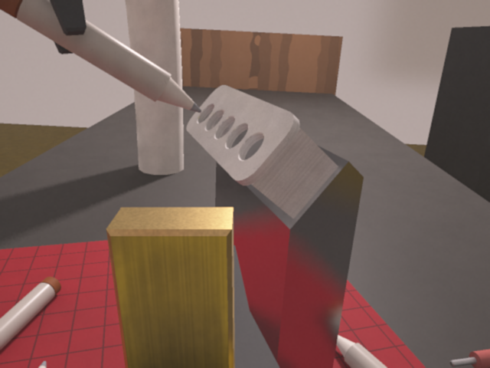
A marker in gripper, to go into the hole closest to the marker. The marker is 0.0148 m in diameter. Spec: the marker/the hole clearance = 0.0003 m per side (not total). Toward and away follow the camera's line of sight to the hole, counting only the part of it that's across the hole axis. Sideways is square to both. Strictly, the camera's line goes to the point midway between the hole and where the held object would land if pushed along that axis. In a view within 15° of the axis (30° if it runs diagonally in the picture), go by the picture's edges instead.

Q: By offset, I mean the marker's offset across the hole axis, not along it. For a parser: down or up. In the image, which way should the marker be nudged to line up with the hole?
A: up
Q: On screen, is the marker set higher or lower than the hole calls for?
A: lower
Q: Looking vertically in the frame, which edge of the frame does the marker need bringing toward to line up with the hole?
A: The top edge
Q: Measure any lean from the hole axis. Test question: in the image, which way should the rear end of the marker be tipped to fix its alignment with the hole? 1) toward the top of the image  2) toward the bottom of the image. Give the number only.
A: 1
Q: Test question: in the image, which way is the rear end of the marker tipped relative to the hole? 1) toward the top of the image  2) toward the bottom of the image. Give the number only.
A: 2
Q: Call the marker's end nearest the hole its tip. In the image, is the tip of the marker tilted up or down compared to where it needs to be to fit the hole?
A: up
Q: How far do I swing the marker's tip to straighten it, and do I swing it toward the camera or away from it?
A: 4°, away from the camera
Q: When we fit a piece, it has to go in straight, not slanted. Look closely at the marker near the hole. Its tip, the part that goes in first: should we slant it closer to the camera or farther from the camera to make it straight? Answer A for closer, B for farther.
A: B
